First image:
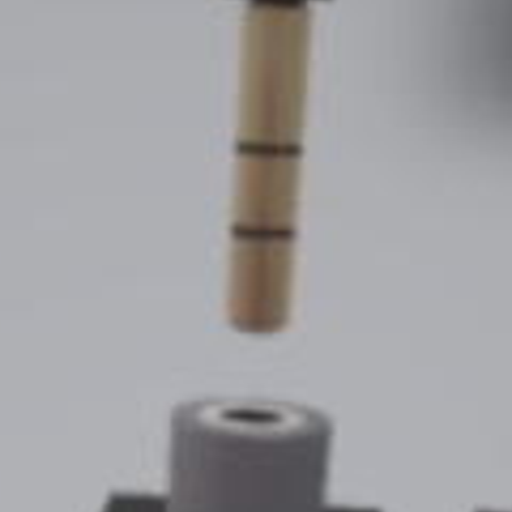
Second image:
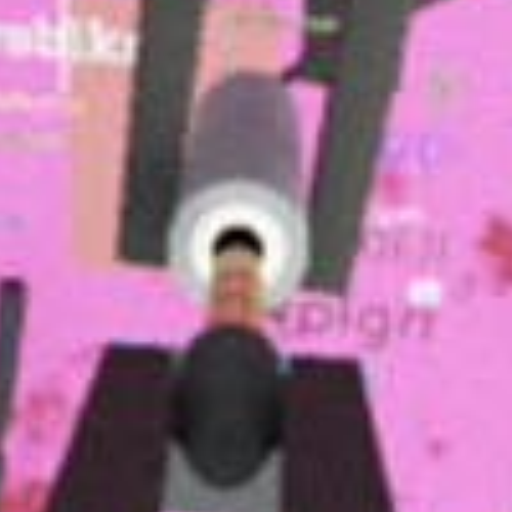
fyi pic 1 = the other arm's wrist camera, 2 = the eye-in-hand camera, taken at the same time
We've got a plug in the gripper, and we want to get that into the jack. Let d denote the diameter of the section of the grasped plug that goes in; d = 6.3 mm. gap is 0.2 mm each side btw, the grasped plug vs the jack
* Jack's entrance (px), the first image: (251, 416)
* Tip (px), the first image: (256, 330)
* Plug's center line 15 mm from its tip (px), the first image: (267, 170)
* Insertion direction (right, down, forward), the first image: [-0.05, 0.93, 0.37]
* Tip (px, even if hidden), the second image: (237, 273)
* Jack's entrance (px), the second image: (238, 250)
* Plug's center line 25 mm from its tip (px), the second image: (232, 352)
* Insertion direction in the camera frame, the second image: [0.06, -0.40, 0.91]
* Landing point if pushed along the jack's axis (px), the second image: (239, 250)
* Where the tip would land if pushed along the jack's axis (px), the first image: (250, 416)
